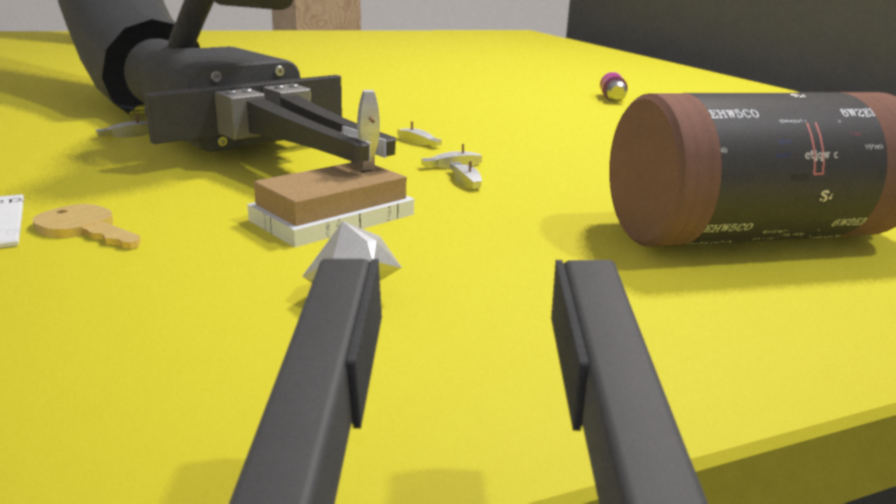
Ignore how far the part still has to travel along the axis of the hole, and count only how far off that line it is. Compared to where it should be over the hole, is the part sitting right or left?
right
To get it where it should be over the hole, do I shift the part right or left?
left
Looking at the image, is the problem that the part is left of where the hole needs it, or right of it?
It's right of it.
